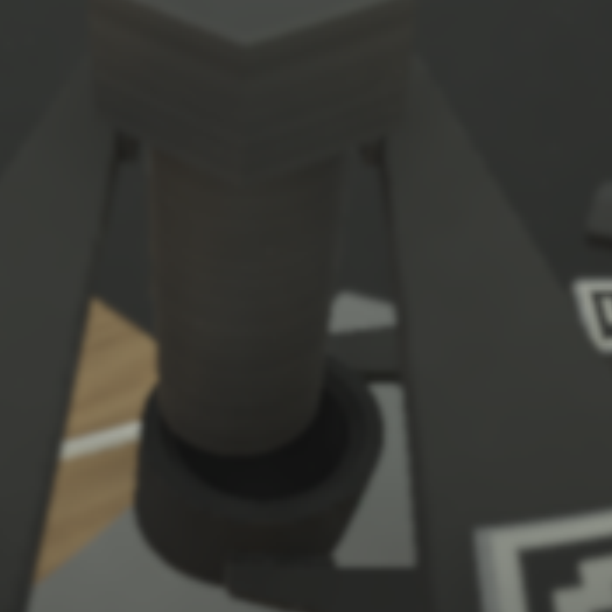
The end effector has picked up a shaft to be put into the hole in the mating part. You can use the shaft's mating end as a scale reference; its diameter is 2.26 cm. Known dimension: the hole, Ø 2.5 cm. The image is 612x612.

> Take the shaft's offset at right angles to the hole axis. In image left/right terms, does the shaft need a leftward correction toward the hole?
No

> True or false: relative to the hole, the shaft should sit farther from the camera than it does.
False

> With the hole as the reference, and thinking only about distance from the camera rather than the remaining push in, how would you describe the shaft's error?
Further from the camera than the target

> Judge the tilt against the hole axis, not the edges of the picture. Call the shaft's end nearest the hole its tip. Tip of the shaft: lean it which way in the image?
Left

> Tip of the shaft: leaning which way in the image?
Right

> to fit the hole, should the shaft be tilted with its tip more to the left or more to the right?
left
